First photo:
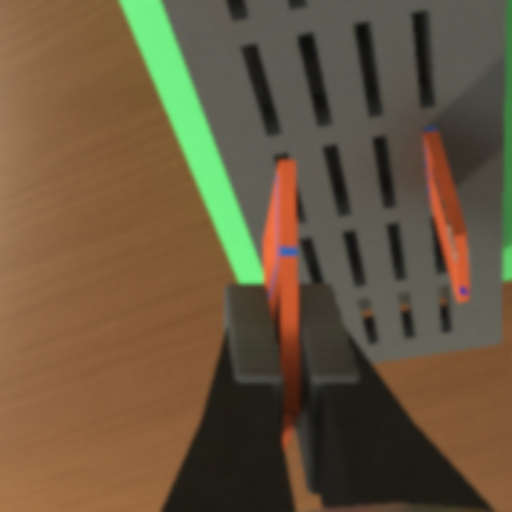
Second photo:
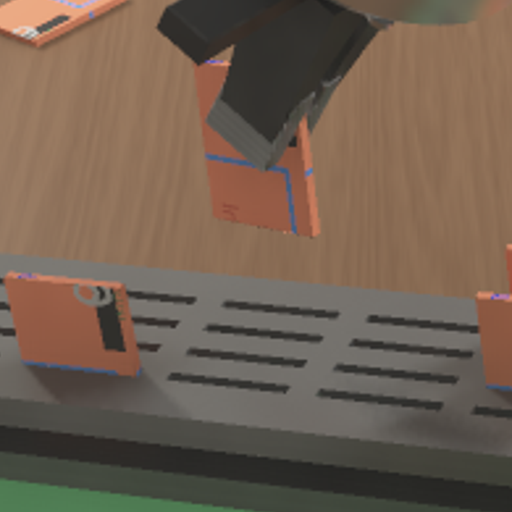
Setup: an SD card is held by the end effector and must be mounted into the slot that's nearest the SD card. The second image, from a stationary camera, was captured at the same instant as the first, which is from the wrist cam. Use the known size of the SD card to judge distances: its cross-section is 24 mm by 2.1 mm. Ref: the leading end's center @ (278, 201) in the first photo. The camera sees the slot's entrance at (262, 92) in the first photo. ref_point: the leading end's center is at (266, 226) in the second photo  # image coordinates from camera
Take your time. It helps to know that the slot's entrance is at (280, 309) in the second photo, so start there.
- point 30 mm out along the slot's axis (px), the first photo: (290, 275)
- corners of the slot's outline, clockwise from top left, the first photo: (240, 46), (256, 43), (282, 134), (267, 136)
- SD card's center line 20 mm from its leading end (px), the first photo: (279, 343)
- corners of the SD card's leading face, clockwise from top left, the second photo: (213, 218), (220, 214), (320, 233), (313, 238)
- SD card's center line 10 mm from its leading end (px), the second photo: (260, 177)
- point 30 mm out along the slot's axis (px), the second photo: (257, 174)
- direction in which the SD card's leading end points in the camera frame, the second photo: [0.08, 0.94, 0.34]
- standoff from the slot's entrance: 19 mm
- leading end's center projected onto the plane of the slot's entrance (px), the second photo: (280, 309)
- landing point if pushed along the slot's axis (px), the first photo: (262, 92)
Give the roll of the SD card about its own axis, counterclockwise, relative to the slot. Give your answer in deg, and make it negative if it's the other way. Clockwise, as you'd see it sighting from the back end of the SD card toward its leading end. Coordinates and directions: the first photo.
-14
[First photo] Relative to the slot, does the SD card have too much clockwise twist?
Yes.
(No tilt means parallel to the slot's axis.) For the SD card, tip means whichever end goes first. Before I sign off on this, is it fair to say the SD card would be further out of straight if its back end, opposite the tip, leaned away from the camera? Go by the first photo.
Yes
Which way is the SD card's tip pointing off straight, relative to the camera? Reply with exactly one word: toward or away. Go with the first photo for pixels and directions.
toward
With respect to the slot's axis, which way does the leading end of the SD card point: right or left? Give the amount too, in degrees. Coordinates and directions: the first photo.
right, 7°
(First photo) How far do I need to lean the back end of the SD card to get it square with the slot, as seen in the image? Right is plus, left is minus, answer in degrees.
7°
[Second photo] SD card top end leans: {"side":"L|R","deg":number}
{"side":"R","deg":2}
